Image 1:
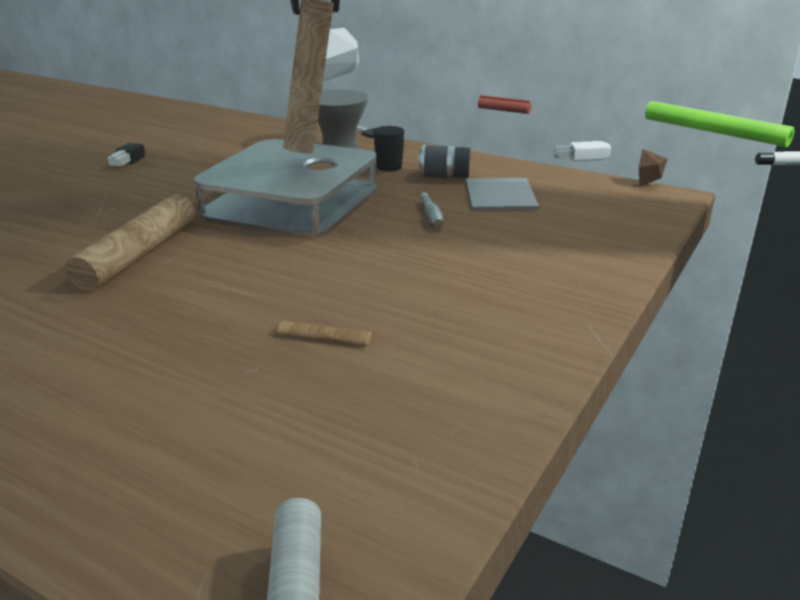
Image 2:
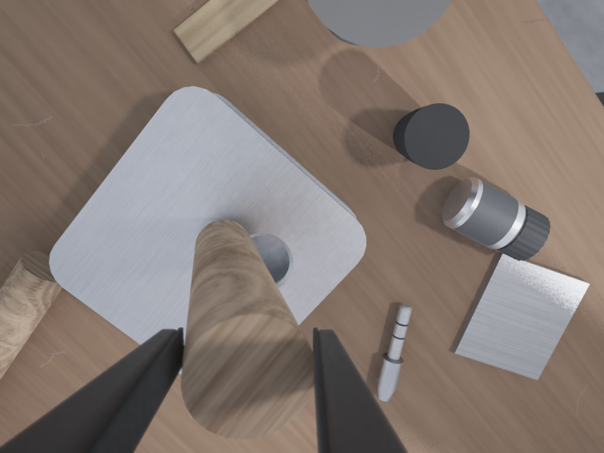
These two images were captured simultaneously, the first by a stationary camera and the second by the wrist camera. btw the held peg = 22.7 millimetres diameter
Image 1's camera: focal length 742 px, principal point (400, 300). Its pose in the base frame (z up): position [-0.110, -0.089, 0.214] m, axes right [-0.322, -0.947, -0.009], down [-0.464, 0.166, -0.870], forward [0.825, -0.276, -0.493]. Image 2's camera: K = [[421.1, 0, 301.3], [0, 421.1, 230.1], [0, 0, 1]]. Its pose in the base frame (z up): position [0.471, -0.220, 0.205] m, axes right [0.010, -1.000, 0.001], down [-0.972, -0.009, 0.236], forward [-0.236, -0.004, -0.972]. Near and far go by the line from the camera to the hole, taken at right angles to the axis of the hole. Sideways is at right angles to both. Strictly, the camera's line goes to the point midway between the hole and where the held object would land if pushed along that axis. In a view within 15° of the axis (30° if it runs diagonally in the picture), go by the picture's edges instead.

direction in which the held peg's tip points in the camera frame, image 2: [-0.22, -0.17, 0.96]
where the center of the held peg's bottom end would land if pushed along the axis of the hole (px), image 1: (299, 161)

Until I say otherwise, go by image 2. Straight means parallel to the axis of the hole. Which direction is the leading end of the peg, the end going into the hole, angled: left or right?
left

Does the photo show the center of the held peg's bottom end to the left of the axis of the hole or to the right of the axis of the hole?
left

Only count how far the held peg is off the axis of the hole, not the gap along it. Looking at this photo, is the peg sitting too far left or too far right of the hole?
It's sitting too far left.
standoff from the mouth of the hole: 9 mm
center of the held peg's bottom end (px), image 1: (298, 149)

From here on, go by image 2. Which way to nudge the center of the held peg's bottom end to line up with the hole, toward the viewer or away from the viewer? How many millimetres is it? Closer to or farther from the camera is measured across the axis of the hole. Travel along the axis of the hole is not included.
3 mm away

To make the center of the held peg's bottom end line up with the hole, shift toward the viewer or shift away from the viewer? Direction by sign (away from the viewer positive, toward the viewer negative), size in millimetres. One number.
3
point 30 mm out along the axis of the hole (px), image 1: (318, 124)
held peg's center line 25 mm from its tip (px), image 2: (226, 262)
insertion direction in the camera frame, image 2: [0.00, -0.24, 0.97]
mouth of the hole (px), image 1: (321, 163)
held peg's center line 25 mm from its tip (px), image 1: (302, 116)
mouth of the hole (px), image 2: (262, 263)
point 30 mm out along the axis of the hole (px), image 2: (254, 288)

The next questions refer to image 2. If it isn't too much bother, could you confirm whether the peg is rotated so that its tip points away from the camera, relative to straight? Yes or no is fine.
Yes

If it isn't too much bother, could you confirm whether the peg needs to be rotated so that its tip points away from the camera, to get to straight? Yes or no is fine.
No
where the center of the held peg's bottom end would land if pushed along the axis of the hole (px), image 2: (227, 241)
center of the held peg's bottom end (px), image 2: (223, 247)
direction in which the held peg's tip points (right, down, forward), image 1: [-0.18, 0.91, 0.37]

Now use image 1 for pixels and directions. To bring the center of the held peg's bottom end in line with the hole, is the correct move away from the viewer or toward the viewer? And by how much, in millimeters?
7 mm toward
